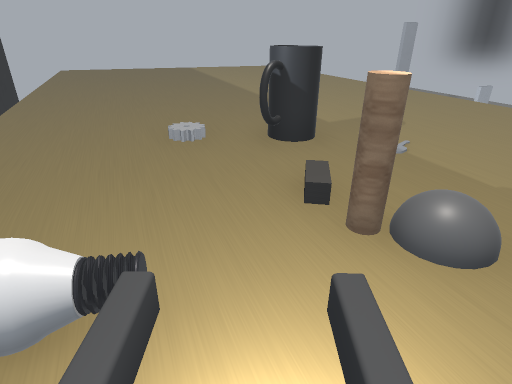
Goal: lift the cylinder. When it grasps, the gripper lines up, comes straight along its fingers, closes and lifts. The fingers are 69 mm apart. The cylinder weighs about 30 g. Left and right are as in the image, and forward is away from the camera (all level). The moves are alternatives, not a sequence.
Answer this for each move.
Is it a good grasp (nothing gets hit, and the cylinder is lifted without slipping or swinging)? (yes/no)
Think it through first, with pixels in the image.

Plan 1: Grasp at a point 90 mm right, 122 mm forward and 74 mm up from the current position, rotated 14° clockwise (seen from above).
Open fingertips: (333, 69) and (445, 72)
Their height above the table: 105 mm
Way in: clear.
The fingers overlap it by 32 mm from their tips.
Width at the pads: 24 mm
Once gripped, the pads press on it head-on.
Weight: about 30 g
Center of mass: (374, 157)
The pads can hold that.
Answer: yes

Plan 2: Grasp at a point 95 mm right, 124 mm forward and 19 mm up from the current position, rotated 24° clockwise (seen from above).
Open fingertips: (332, 145) and (432, 158)
Their height above the table: 51 mm
Way in: clear.
The fingers overlap it by 35 mm from their tips.
Width at the pads: 24 mm
Once gripped, the pads press on it head-on.
Weight: about 30 g
Center of mass: (374, 157)
The pads can hold that.
Answer: yes

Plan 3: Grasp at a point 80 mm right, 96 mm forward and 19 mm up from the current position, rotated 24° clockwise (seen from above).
Open fingertips: (319, 156) and (431, 172)
Their height above the table: 51 mm
Way in: clear.
The fingers overlap it by 5 mm from their tips.
They only catch its edge, so the first finger pushes it aside.
Answer: no
